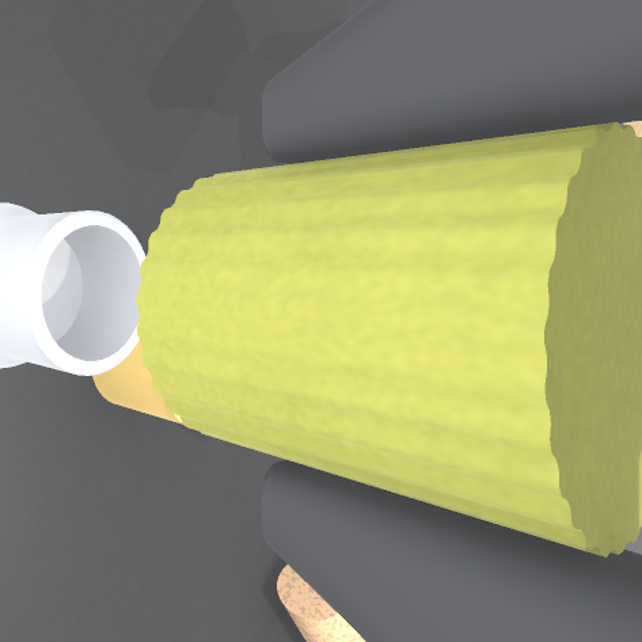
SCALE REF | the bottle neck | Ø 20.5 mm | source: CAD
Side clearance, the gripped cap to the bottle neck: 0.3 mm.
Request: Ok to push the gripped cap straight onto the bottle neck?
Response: Yes. It's lined up and straight, so guide it straight on.
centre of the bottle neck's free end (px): [95, 293]
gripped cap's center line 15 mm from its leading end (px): [405, 318]
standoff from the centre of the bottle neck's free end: 18 mm
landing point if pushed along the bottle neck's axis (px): [97, 292]
